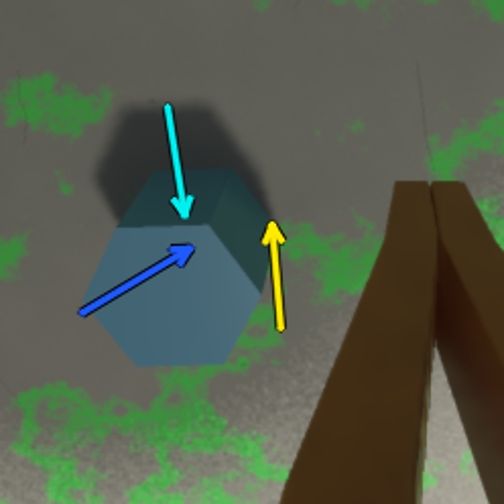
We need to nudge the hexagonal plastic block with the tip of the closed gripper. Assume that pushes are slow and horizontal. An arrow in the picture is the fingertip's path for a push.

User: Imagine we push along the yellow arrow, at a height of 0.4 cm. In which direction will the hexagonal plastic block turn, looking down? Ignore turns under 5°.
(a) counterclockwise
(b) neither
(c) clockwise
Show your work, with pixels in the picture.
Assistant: The push goes from (281, 328) to (272, 225).
In the picture, it goes mostly up.
The center of mass is at (187, 262). Projected to the push's height, it's at (197, 238).
The push's line passes right of the center of mass.
Pushing up, right of the center of mass, turns it counterclockwise.
Answer: a
